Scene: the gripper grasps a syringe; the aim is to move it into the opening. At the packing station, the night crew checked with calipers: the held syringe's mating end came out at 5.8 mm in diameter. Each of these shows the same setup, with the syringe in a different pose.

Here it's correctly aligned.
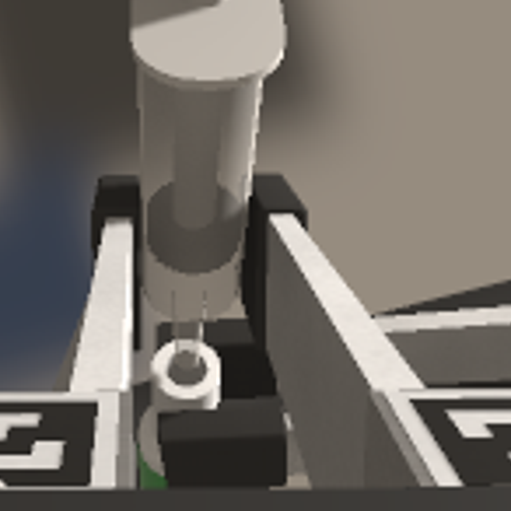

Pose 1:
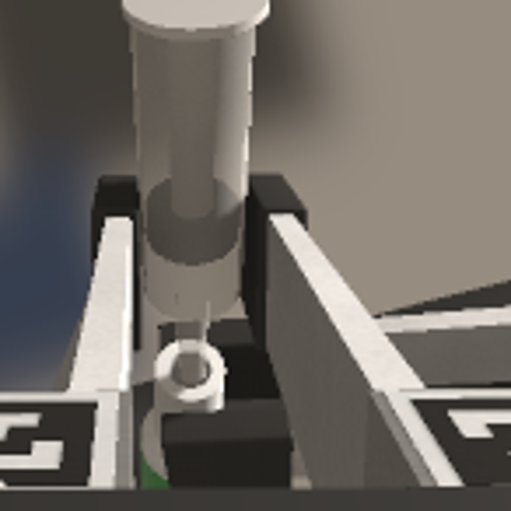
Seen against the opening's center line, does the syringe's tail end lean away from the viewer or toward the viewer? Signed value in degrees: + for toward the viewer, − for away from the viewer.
-7

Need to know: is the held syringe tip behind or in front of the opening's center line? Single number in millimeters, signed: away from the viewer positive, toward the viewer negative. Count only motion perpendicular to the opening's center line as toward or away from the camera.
-1.9

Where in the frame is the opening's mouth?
[189, 369]

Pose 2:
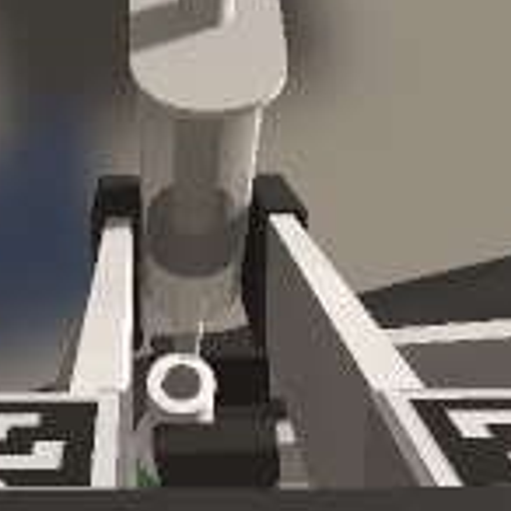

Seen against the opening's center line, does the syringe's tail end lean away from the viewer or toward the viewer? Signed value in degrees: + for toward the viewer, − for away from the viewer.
+1

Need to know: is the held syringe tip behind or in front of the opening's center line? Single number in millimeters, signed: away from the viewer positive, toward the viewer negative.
+2.2

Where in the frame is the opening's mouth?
[181, 382]

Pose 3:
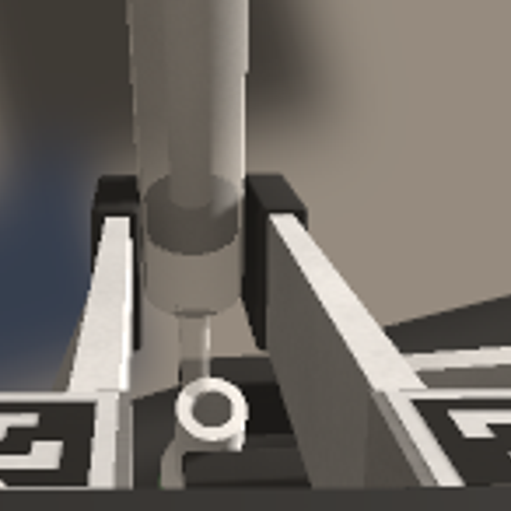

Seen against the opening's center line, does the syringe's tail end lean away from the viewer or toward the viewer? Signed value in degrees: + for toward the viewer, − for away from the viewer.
-14

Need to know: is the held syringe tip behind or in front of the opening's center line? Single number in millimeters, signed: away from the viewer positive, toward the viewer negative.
-0.7

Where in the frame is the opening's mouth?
[211, 408]

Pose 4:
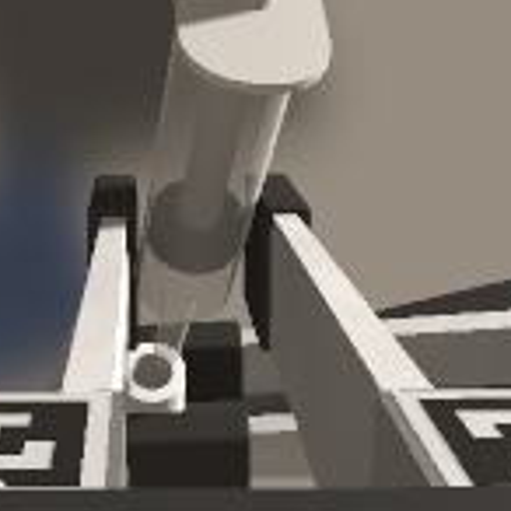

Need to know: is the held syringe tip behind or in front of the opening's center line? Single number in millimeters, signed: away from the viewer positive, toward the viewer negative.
+0.5

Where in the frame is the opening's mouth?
[151, 371]

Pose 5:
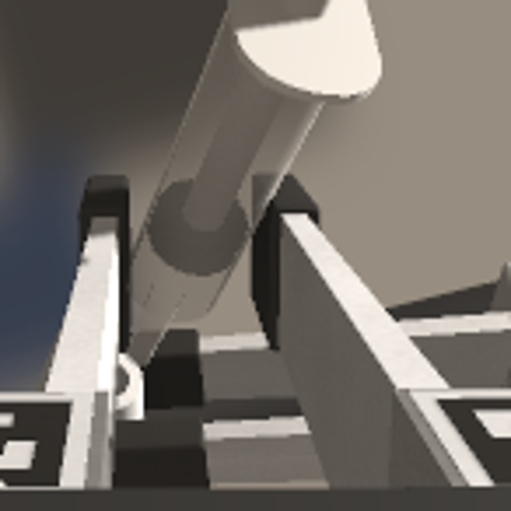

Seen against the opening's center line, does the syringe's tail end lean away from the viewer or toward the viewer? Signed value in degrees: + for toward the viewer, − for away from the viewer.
+1

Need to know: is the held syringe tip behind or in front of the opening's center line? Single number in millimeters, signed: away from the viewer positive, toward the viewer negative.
-0.4

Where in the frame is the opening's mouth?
[109, 380]

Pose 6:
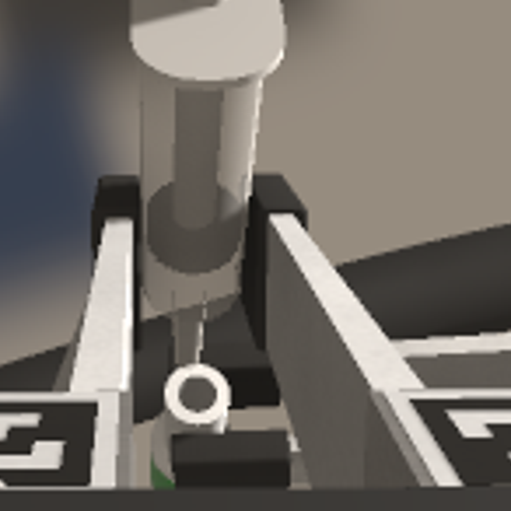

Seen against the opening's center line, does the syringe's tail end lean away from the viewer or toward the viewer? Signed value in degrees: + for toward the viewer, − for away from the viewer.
-6

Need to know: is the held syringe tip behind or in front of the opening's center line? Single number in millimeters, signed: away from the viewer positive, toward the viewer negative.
-1.0

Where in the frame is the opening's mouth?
[197, 393]

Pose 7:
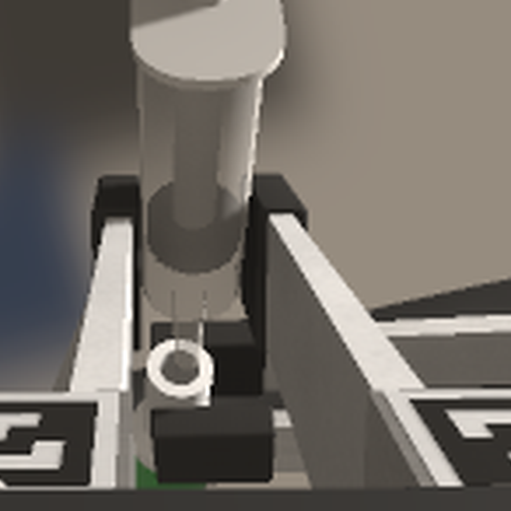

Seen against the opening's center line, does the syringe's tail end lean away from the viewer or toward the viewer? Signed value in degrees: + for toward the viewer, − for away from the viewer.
0

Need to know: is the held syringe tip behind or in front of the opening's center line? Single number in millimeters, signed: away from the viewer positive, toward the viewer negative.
-3.7

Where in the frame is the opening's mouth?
[180, 367]
